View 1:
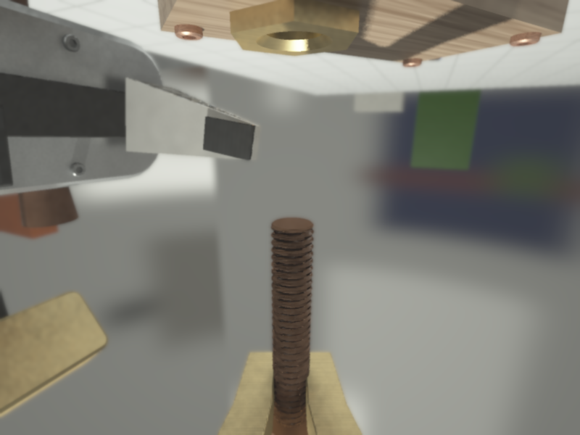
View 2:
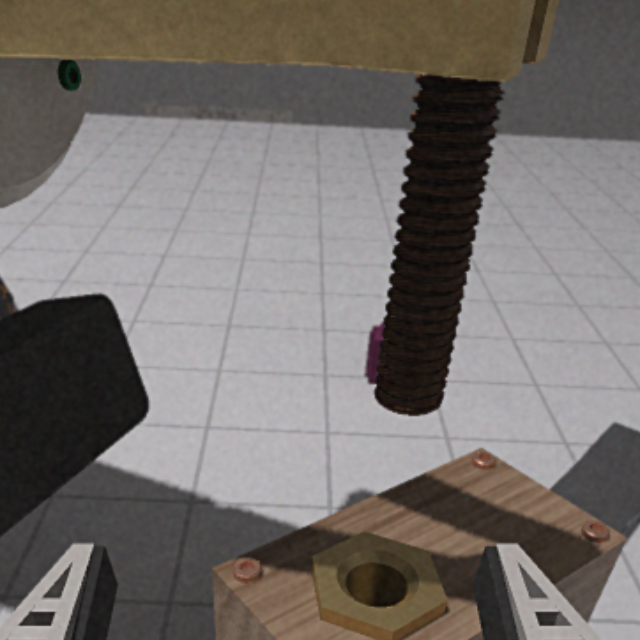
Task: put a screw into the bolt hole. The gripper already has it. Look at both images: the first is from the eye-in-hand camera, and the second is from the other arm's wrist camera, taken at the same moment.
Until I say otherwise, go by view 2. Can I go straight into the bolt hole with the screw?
Yes. It's lined up and straight, so push it straight in.
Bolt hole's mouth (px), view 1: (294, 42)
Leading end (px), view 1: (292, 222)
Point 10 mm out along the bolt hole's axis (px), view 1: (294, 89)
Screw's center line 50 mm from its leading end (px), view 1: (291, 374)
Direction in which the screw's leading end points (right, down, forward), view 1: [0.01, -0.96, -0.29]
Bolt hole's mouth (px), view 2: (377, 577)
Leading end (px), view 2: (407, 399)
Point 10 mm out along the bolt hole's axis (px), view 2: (383, 542)
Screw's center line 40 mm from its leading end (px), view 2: (451, 136)
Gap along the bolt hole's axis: 43.2 mm
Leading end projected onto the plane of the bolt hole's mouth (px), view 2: (377, 578)
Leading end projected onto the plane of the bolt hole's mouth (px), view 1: (292, 42)
